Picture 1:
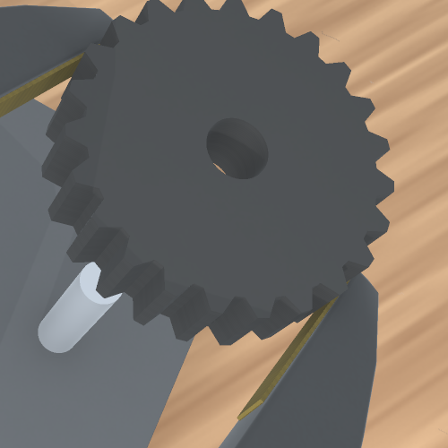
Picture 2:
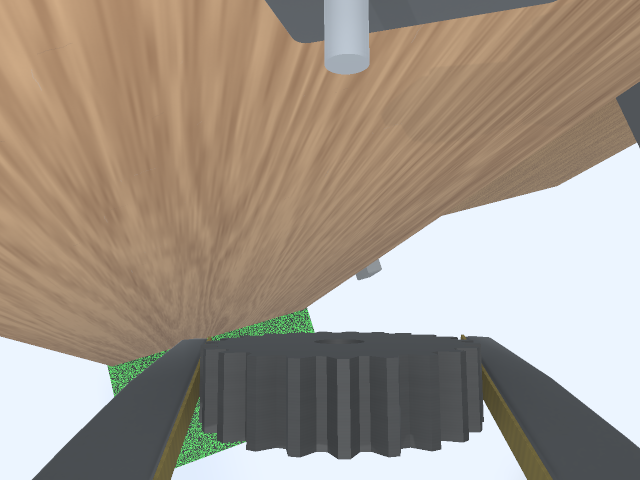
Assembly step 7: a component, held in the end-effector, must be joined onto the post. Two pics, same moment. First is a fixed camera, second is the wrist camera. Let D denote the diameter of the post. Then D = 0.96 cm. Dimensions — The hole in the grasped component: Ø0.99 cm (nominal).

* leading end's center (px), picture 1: x=202, y=187
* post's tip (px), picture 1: x=101, y=282
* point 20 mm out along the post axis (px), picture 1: x=132, y=247
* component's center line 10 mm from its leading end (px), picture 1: x=227, y=159
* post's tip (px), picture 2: x=346, y=64
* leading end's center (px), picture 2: x=339, y=341
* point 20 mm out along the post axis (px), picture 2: x=348, y=155
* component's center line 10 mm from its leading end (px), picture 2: x=339, y=394
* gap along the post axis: 58.1 mm
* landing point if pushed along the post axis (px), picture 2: x=336, y=54
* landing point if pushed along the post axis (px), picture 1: x=96, y=304
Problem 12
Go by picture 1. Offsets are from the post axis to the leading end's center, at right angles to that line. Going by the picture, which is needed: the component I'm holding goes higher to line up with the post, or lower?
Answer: higher
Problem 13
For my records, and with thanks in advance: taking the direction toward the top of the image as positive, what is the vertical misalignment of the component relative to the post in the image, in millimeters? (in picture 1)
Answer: -5.0 mm
